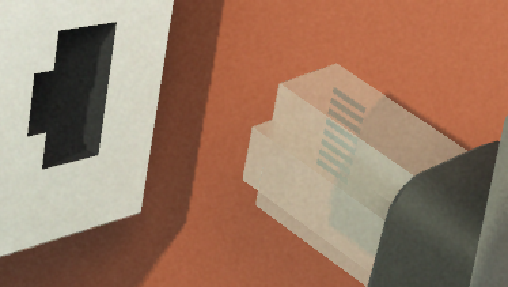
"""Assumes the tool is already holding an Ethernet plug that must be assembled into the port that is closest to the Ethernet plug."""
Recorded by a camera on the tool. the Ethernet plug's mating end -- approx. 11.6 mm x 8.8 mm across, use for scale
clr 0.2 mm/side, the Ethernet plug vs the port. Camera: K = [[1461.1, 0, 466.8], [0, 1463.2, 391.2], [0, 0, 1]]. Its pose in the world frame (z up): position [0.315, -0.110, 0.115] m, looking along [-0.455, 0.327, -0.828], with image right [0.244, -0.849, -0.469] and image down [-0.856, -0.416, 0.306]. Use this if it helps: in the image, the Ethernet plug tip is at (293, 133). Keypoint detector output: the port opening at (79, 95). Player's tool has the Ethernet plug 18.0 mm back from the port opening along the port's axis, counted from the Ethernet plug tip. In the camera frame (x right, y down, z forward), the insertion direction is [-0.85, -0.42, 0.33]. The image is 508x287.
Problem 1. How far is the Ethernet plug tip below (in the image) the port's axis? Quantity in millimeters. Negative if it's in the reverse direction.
-4.4
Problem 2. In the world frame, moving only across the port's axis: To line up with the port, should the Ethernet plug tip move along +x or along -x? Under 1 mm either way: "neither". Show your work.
Move down in the image ≈ 4.4 mm, along [-0.92, 0.00, 0.39]
Move farther from the camera ≈ -3.5 mm, along [-0.39, 0.00, -0.92]
x: 4.4 × -0.92 + -3.5 × -0.39 = -2.7 mm
=> -x
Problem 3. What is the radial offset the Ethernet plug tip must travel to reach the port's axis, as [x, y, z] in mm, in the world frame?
[-2.7, 0.0, 5.0]
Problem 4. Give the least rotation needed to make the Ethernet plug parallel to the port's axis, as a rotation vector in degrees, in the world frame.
[6, 0, 8]
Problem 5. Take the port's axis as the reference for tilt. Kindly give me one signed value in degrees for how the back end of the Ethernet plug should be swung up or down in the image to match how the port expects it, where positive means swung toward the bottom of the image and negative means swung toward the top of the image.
-10°
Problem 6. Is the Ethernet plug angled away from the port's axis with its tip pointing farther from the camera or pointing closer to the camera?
Farther
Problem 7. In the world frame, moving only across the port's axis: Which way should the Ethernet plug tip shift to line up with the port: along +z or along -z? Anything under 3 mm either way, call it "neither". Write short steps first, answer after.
Move down in the image ≈ 4.4 mm, along [-0.92, 0.00, 0.39]
Move farther from the camera ≈ -3.5 mm, along [-0.39, 0.00, -0.92]
z: 4.4 × 0.39 + -3.5 × -0.92 = 4.9 mm
=> +z
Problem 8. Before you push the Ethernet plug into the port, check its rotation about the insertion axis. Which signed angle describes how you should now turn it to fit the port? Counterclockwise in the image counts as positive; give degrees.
-10°
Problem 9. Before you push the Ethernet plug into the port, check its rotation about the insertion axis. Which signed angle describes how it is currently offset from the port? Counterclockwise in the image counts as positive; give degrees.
+10°
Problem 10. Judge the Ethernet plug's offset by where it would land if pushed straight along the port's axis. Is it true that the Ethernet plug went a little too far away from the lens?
Yes
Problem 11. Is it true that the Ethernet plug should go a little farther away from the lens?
No
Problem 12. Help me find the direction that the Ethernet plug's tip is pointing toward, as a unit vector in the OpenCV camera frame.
[-0.75, -0.56, 0.35]
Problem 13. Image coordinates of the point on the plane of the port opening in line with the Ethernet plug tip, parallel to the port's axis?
(123, 58)
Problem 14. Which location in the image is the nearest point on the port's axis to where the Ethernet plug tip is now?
(251, 174)
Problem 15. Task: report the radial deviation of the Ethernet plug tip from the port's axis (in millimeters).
5.6
